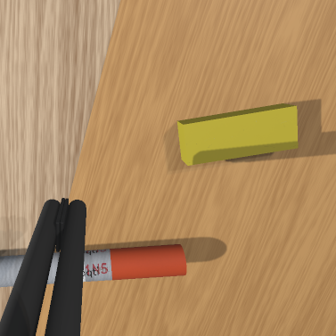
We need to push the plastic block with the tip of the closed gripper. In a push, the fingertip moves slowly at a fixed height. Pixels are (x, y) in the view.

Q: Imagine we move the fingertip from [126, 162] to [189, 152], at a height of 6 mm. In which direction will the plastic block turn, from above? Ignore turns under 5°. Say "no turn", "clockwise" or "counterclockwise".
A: no turn
